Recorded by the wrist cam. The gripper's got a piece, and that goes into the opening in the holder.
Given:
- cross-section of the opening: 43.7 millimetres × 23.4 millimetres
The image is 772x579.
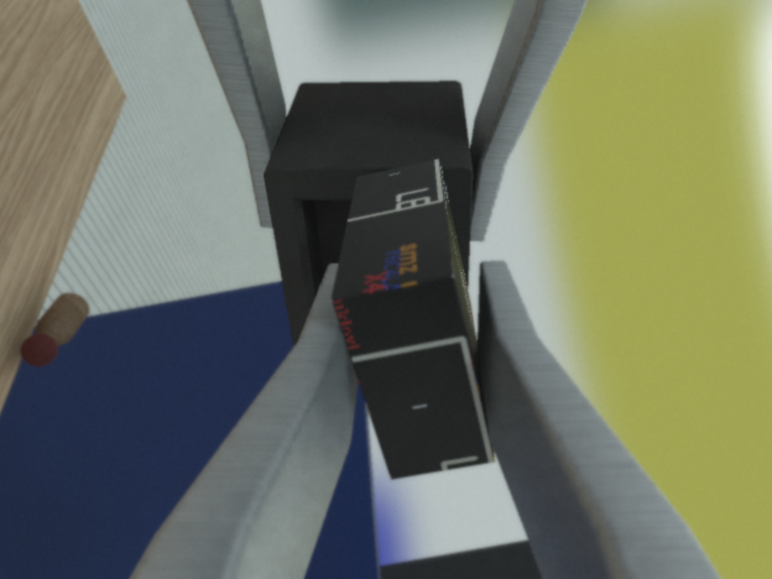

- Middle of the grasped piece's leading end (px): (416,243)
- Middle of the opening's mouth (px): (353,273)
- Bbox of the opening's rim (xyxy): [300, 203, 399, 334]
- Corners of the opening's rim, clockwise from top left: (300,204), (394,203), (399,333), (318,334)
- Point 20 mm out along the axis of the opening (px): (346,323)
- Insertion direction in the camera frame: [0.01, -0.60, 0.80]
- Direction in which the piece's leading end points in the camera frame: [0.00, -0.47, 0.88]
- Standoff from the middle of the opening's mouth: 6.3 mm
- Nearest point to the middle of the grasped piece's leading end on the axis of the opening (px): (351,288)
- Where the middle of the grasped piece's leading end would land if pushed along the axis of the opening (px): (417,229)
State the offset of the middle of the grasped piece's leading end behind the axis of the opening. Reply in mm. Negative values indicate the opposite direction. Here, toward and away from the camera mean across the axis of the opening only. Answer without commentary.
-15.9
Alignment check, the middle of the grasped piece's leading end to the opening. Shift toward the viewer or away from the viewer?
Away
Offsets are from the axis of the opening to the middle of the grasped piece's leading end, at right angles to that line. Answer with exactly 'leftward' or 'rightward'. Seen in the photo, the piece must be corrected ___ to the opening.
leftward
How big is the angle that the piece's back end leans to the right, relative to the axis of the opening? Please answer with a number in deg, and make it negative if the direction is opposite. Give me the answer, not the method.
0.0
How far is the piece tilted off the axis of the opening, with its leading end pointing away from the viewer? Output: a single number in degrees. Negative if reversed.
9.1
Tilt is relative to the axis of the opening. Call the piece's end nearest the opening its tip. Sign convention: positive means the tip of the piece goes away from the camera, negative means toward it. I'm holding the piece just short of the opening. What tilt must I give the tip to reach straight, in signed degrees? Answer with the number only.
-9.1
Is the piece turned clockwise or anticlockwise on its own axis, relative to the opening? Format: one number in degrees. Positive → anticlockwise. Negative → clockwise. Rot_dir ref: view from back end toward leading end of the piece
11.8
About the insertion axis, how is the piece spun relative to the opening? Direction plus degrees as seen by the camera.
CCW 11.8°
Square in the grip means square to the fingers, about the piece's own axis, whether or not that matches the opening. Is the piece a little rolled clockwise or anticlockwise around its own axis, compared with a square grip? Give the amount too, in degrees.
11.8° anticlockwise
